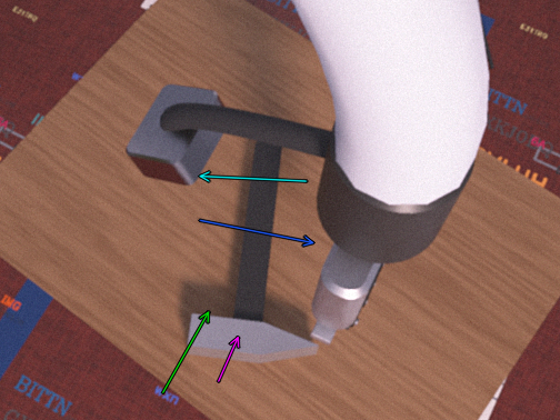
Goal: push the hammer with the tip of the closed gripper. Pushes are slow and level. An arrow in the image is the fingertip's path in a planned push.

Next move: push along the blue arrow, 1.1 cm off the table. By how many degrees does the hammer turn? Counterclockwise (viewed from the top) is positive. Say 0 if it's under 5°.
-40
